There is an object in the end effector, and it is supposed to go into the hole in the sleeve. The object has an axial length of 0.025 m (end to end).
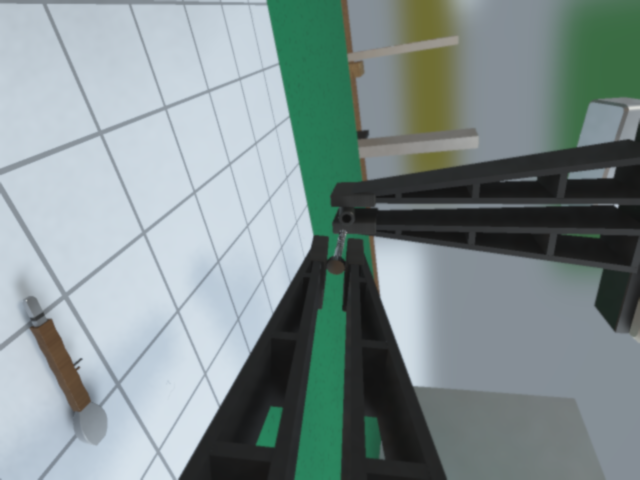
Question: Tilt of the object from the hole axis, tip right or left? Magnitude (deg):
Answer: Right, 5 degrees

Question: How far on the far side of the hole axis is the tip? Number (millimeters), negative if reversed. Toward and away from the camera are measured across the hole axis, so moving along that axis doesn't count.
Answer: 4.1

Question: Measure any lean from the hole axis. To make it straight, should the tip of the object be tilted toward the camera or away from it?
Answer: The tip should be tilted 10° away from the camera.
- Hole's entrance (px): (346,218)
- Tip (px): (342,232)
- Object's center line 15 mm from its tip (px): (338,252)
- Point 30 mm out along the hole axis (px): (345,248)
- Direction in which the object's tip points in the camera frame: [0.16, -0.54, 0.82]
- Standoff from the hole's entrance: 5.9 mm
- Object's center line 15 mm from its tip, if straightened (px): (342,247)
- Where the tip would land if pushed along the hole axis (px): (343,227)
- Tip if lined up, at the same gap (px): (346,223)
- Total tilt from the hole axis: 11 degrees
